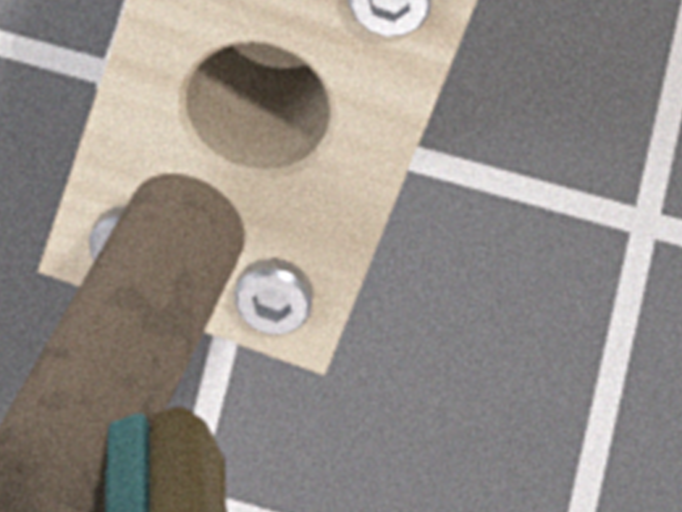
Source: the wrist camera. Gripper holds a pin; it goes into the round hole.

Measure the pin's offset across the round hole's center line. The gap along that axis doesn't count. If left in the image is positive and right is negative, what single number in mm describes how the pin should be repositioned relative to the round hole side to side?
-2.8 mm
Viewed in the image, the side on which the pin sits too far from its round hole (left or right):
Left
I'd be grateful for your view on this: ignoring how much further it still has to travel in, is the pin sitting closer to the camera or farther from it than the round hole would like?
farther
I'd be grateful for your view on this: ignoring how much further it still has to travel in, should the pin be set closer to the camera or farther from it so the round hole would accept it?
closer
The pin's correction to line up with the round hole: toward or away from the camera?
Toward
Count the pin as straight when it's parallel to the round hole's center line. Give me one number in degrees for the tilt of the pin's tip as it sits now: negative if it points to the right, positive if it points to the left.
-9°
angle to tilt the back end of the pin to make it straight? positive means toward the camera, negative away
+6°
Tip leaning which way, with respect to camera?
Toward the camera.
